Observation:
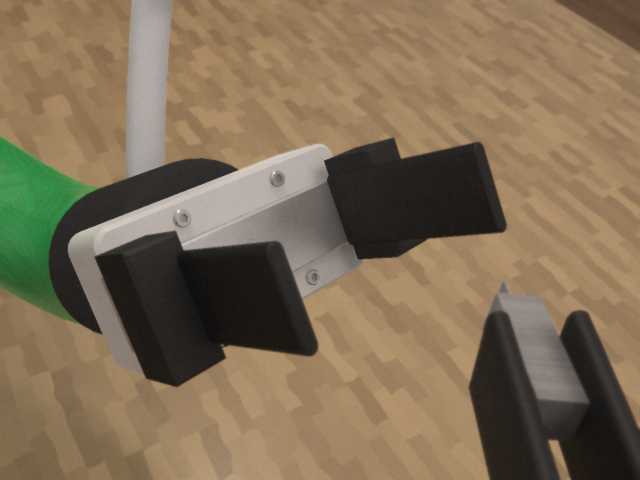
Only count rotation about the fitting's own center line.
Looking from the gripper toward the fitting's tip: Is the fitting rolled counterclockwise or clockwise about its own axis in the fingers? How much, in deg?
Clockwise, 9°

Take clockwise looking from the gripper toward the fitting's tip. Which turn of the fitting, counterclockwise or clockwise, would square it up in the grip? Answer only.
Counterclockwise

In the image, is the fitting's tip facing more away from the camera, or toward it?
Away
